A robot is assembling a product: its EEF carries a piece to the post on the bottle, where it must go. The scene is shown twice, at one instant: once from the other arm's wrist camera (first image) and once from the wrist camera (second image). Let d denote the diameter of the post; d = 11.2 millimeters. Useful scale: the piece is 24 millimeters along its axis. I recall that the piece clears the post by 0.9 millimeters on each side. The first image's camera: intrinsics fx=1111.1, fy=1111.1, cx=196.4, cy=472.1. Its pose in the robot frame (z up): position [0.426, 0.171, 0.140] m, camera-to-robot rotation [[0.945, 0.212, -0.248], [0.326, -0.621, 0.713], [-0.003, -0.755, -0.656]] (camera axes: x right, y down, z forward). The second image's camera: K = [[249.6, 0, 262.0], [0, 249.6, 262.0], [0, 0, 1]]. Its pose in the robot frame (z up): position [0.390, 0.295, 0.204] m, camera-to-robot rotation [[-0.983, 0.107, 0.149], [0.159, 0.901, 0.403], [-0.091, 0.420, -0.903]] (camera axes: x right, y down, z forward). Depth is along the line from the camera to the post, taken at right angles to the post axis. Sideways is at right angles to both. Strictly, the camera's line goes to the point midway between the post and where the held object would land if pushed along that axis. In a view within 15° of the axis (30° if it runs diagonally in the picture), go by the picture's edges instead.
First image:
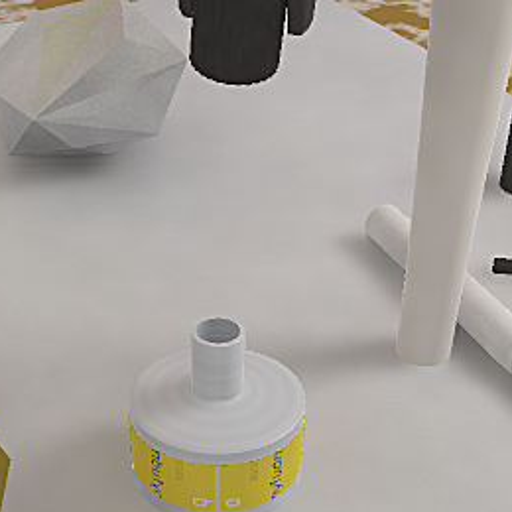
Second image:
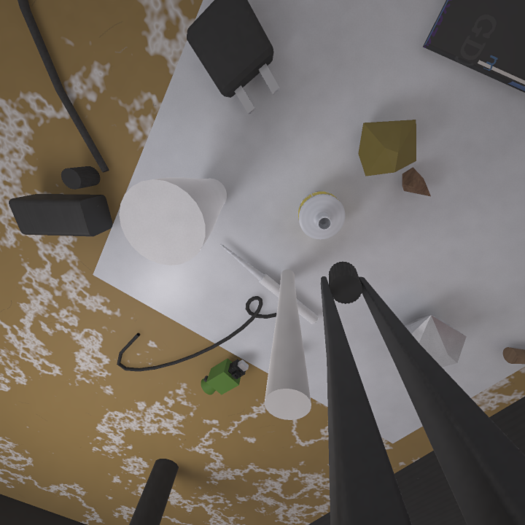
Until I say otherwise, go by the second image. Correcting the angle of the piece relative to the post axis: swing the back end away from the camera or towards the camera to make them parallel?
Away
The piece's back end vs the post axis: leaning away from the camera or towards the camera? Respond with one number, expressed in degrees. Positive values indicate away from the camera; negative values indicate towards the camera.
-10
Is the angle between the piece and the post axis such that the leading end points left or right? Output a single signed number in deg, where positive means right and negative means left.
+4
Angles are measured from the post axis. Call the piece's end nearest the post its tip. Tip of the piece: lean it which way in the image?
Left
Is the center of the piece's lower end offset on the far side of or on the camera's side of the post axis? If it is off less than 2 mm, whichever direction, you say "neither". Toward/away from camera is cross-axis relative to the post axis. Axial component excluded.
Far side
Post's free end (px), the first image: [218, 330]
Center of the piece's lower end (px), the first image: [234, 60]
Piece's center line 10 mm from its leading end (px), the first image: [239, 10]
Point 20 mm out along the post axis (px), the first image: [219, 244]
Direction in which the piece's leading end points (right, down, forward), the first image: [-0.07, 0.63, 0.78]
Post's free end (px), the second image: [324, 223]
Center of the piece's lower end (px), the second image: [342, 274]
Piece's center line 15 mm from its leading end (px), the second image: [344, 283]
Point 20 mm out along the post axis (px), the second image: [328, 231]
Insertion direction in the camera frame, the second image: [0.09, -0.42, 0.90]
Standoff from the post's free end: 48.2 mm
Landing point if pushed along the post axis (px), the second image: [330, 246]
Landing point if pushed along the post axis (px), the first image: [229, 279]
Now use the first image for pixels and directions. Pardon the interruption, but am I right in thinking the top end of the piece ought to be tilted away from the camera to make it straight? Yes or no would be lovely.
Yes
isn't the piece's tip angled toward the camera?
no
